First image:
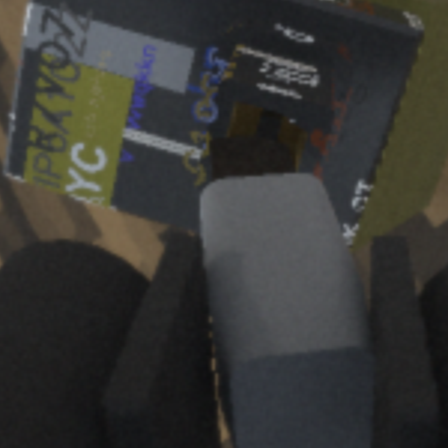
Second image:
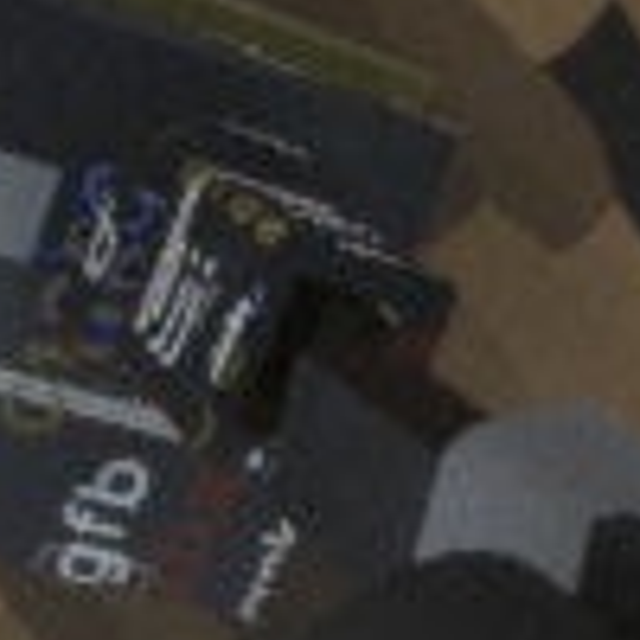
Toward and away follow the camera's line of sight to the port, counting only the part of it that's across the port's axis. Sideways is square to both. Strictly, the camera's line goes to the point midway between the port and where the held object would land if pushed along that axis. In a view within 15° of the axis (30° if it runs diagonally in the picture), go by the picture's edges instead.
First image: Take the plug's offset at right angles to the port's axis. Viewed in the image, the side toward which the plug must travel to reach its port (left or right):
Right
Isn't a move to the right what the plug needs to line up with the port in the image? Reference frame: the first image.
Yes
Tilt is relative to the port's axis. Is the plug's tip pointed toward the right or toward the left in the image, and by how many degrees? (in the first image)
Toward the left, 12°
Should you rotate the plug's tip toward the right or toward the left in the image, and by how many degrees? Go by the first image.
Toward the right, 12°
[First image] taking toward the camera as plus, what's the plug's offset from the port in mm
-1.1 mm
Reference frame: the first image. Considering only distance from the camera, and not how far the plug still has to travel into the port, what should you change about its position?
Move it closer to the camera
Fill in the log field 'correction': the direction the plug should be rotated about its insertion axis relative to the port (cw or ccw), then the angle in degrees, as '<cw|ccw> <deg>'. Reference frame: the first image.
cw 16
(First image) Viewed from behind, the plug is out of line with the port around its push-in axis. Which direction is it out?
Counterclockwise
